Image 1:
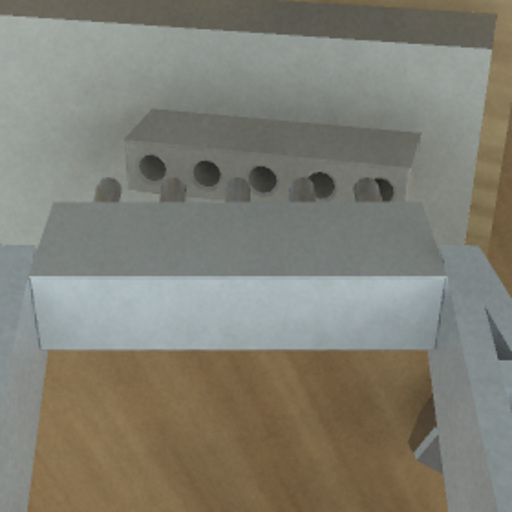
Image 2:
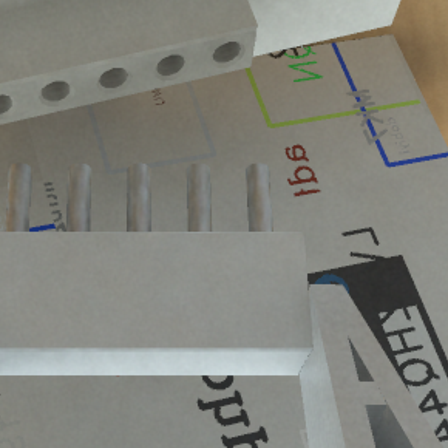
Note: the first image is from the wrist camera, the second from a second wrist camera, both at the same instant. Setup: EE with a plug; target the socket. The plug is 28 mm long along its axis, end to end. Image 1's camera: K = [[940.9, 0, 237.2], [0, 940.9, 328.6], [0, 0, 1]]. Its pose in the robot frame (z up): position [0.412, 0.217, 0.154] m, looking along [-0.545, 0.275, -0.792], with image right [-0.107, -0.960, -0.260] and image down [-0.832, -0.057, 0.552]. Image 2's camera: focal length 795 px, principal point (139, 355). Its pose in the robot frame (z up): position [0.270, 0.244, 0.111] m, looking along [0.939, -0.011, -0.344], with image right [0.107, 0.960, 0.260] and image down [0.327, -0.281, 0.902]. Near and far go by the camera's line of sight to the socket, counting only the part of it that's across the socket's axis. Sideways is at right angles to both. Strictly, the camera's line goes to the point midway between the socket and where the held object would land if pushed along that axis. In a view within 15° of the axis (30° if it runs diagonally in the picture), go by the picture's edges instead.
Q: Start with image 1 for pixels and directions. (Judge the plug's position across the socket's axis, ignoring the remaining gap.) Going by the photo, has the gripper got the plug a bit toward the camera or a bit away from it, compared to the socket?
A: A bit toward the camera, 3.8 mm.
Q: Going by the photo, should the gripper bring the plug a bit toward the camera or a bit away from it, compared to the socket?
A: A bit away from the camera, 3.8 mm.
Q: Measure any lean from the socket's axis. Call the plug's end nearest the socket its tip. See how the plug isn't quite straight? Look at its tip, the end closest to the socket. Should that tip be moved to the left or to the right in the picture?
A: Right
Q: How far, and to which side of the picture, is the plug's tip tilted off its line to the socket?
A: 14° to the left
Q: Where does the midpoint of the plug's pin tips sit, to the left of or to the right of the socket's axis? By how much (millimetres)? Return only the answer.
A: Left, 2.2 mm
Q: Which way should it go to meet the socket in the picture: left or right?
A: Right
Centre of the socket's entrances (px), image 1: (261, 181)
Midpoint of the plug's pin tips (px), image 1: (237, 188)
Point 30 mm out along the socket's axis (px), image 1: (197, 295)
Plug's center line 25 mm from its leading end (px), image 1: (237, 298)
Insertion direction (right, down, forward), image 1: [0.26, -0.55, 0.79]
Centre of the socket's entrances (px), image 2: (114, 80)
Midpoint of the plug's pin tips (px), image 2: (139, 169)
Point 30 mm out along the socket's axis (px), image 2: (175, 273)
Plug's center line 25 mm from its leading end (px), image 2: (139, 341)
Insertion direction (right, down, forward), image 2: [-0.26, -0.90, 0.34]
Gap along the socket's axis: 11.6 mm
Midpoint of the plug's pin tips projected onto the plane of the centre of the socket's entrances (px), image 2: (117, 101)
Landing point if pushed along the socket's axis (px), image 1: (260, 151)
